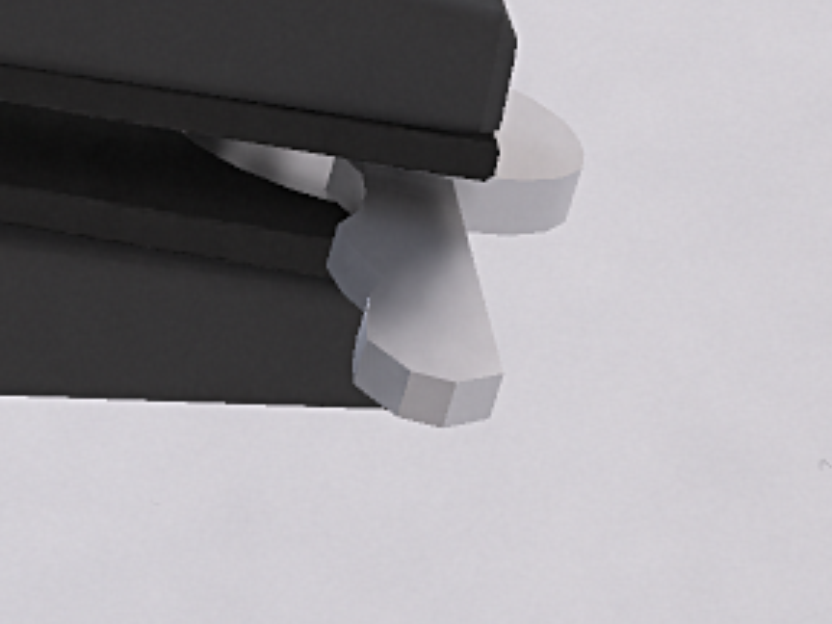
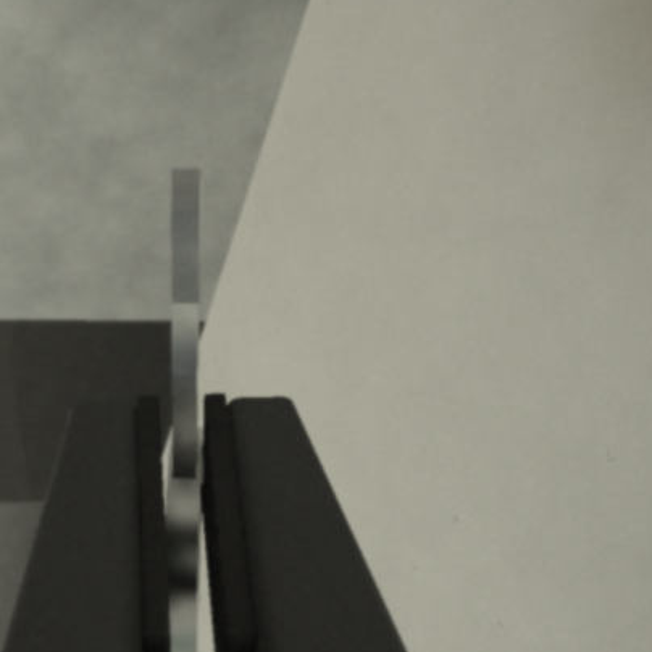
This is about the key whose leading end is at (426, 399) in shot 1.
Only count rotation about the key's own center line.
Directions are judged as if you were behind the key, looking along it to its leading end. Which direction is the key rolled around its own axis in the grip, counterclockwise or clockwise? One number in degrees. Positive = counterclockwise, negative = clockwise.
5
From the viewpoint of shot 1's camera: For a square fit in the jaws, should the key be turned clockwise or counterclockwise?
Counterclockwise
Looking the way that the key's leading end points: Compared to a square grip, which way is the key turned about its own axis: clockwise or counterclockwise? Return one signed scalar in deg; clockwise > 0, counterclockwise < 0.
-5
